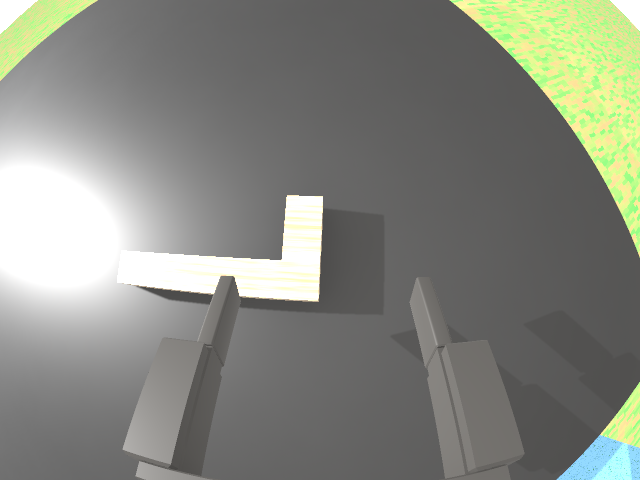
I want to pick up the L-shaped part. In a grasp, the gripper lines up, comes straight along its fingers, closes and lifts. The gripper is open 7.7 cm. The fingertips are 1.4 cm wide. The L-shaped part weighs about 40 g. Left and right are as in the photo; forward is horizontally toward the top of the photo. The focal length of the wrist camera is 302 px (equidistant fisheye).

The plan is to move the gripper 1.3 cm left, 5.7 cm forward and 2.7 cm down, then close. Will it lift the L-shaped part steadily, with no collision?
Yes.
